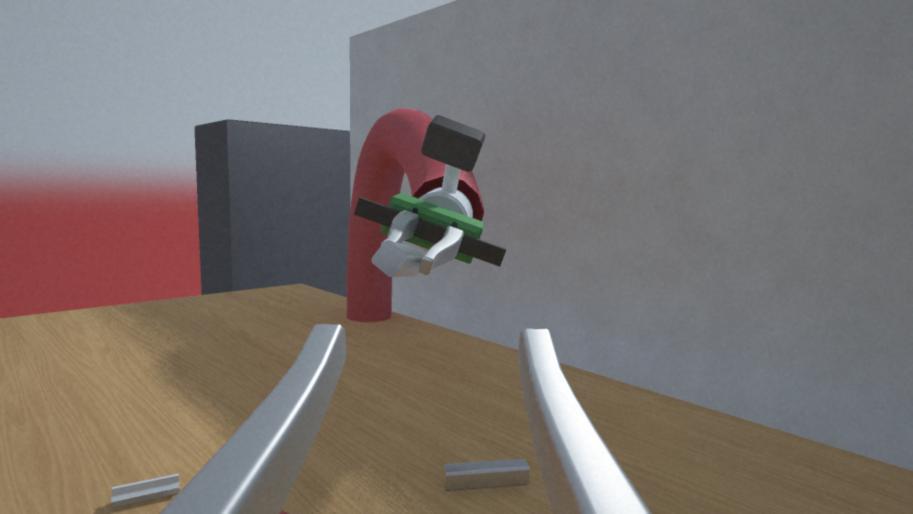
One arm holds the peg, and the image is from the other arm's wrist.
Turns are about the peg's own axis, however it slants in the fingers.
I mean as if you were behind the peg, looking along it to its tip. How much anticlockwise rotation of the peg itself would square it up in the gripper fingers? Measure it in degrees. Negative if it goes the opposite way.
-19.0
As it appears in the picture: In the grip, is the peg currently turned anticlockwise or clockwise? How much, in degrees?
19.0° clockwise
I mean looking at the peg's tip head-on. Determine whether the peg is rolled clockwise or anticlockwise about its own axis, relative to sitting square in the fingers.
Clockwise
